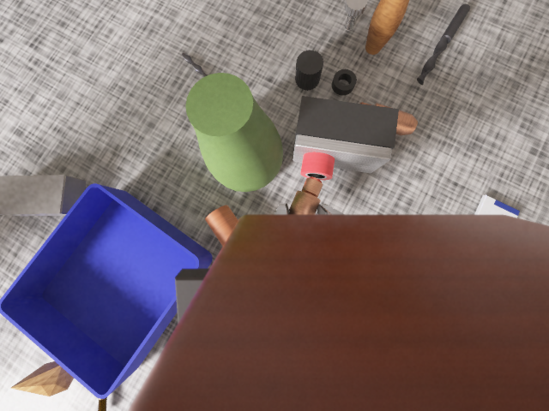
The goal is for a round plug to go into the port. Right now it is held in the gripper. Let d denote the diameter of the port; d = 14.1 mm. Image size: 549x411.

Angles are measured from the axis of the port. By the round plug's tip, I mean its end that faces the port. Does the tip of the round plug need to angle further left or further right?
Further left
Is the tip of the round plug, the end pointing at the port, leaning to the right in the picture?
Yes
